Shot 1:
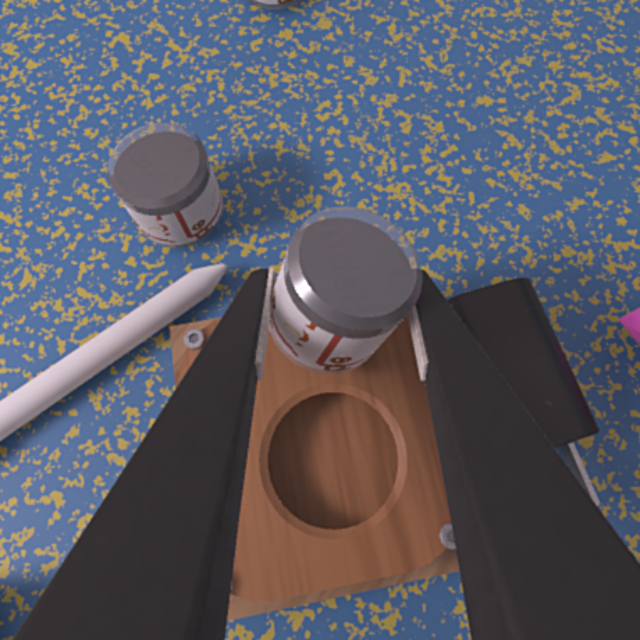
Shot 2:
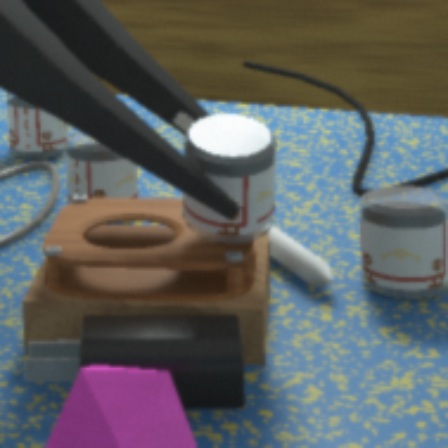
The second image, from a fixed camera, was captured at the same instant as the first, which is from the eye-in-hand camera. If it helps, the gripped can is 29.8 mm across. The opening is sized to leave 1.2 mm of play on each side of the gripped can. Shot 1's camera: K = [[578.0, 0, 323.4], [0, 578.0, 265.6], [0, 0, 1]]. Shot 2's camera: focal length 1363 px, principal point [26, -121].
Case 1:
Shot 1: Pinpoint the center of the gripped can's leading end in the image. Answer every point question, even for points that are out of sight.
[323, 320]
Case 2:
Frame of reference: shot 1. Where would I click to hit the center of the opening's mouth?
[333, 457]
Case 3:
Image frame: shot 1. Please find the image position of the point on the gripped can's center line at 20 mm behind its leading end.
[343, 287]
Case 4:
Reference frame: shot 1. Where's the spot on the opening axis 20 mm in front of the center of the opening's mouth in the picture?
[333, 451]
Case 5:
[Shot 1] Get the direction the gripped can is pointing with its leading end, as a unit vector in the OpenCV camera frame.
[-0.23, 0.47, 0.85]
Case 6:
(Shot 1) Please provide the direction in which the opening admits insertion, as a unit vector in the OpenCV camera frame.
[0.01, 0.38, 0.93]
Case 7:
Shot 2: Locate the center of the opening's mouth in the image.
[130, 230]
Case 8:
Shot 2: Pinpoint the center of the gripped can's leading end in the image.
[227, 221]
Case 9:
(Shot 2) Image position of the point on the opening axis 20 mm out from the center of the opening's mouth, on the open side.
[128, 172]
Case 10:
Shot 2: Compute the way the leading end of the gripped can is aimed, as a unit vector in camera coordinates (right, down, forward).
[0.03, 0.94, 0.34]
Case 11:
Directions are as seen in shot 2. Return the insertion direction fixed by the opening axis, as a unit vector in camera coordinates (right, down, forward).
[0.04, 1.00, 0.08]
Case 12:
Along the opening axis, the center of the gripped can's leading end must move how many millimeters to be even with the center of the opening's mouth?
5.2 mm
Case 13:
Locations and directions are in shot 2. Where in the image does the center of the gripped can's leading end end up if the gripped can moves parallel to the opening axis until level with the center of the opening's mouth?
[228, 236]
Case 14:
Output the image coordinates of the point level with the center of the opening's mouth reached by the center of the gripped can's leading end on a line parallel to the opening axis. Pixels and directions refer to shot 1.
[323, 326]
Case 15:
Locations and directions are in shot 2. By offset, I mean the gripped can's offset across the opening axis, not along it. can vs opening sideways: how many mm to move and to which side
32.5 mm, left
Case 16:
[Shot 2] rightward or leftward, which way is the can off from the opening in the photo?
rightward
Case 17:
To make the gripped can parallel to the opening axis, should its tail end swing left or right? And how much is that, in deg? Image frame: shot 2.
2.3 degrees left
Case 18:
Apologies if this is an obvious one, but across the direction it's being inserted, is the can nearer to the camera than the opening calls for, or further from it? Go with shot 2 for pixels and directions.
nearer
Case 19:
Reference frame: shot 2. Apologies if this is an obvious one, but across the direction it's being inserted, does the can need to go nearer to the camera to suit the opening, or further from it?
further
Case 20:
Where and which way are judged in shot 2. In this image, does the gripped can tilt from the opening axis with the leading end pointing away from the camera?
Yes
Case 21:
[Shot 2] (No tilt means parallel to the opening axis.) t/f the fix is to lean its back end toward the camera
false
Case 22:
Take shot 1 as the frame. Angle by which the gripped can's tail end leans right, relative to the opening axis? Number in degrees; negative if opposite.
13.8
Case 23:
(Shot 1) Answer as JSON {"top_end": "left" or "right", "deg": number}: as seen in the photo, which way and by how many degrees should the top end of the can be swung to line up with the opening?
{"top_end": "left", "deg": 13.8}
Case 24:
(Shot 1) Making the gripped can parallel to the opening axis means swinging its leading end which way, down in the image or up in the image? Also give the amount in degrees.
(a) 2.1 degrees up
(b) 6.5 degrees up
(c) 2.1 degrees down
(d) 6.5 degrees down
b
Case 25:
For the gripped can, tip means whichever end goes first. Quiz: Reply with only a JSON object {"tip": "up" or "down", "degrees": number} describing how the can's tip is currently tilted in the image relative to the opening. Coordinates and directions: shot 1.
{"tip": "down", "degrees": 6.5}
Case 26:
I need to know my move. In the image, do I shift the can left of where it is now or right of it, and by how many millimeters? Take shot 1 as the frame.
Right of it, 2.4 mm
